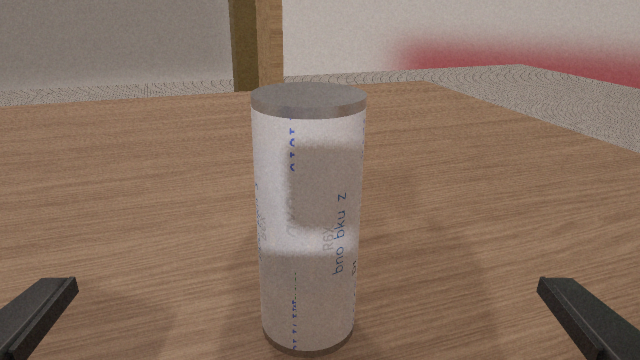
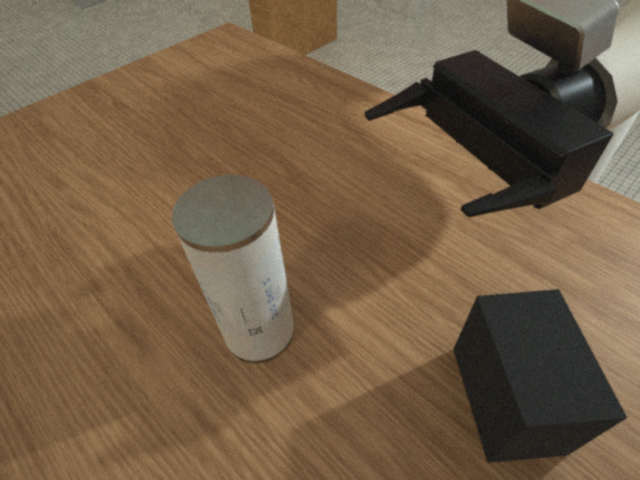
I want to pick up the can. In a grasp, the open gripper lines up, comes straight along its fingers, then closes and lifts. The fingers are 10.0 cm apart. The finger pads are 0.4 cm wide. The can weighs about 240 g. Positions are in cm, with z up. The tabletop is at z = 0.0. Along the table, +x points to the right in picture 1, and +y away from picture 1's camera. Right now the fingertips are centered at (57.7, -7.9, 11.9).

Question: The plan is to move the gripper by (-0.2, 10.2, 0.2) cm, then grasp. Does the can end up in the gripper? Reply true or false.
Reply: false

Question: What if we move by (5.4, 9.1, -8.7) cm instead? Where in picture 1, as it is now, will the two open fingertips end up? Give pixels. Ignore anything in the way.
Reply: (320, 316) and (523, 316)

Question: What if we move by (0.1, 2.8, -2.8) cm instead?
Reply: (147, 302) and (479, 302)

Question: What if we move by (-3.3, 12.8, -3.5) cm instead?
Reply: (153, 184) and (347, 185)

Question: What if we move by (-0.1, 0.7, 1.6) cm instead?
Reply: (74, 203) and (534, 205)
